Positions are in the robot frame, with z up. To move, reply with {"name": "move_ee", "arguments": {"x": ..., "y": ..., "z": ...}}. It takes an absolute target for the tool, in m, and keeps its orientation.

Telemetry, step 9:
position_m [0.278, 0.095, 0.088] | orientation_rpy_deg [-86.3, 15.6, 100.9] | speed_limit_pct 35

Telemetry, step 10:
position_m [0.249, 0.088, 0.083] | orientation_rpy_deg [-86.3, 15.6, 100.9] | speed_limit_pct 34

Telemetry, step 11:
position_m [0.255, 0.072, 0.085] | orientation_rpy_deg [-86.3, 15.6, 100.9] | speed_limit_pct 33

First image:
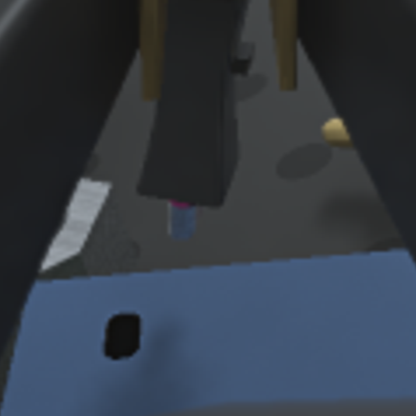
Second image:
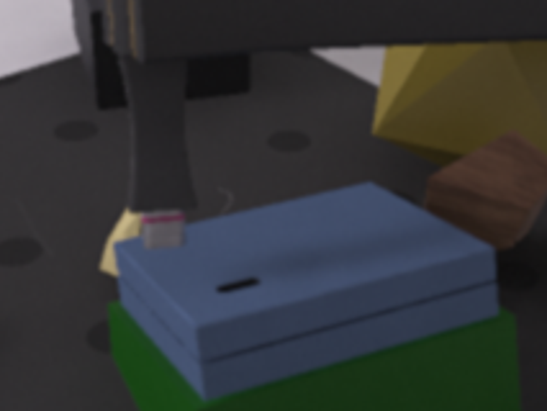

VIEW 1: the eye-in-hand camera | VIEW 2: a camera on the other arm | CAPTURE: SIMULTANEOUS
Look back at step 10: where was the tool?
[0.249, 0.088, 0.083]
